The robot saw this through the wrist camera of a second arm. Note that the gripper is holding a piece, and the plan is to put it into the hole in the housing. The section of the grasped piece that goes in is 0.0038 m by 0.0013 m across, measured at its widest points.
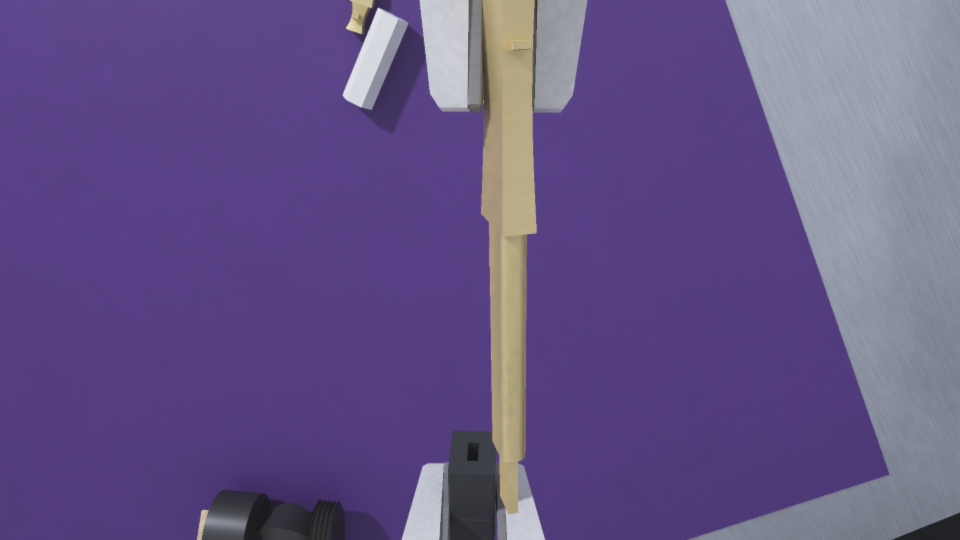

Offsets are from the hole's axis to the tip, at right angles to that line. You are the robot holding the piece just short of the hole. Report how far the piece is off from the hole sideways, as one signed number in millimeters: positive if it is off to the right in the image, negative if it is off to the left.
+5.5 mm

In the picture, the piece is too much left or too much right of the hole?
Too much right

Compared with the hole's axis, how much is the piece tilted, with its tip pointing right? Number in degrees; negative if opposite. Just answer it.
1

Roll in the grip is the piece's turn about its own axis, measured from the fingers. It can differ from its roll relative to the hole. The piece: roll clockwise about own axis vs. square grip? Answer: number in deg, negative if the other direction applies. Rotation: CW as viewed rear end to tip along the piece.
-18

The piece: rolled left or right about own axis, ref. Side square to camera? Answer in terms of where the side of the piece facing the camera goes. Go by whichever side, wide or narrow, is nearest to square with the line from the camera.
Right

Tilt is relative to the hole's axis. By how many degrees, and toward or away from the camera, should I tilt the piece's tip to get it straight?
6 degrees, away from the camera.

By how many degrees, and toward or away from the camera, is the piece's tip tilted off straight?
6 degrees, toward the camera.

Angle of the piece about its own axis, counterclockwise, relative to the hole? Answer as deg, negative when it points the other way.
18

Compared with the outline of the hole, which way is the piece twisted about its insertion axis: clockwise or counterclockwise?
It's twisted counterclockwise.

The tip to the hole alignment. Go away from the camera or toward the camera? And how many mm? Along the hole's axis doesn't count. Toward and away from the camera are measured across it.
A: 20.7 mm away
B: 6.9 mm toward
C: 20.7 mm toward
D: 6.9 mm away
A
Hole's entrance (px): [473, 451]
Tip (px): [508, 504]
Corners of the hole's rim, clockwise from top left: [468, 442], [479, 442], [477, 461], [466, 460]
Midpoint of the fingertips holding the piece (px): [501, 110]
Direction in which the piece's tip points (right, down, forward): [0.02, 0.92, 0.39]
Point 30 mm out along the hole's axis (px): [472, 301]

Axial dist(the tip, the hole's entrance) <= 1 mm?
No
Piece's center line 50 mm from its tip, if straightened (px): [520, 146]
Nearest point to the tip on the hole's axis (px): [472, 404]
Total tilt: 6°
